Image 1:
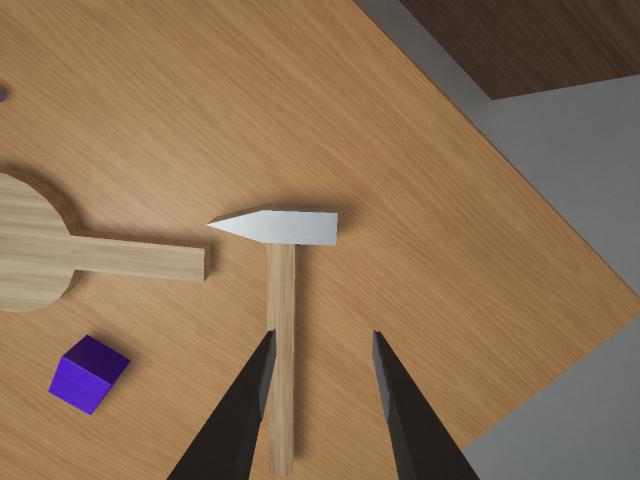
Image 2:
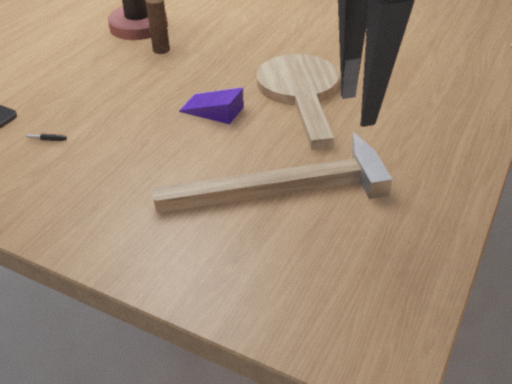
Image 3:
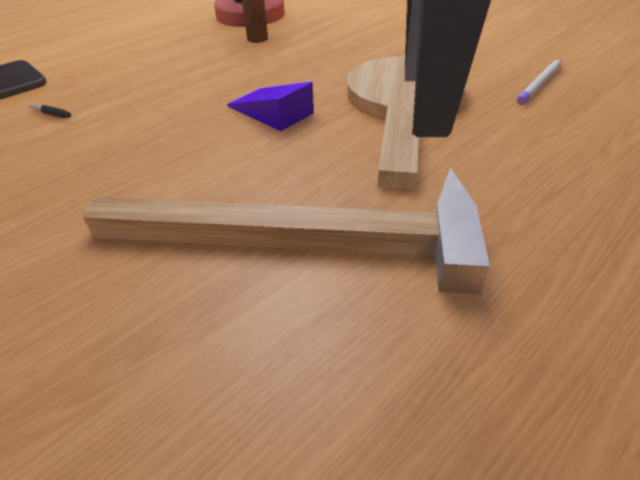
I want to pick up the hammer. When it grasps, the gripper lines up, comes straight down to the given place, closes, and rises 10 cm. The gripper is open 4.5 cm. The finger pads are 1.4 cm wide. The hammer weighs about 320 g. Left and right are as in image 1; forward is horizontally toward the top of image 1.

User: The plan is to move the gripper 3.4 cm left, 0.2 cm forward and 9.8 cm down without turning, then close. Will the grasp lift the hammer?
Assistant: Yes.
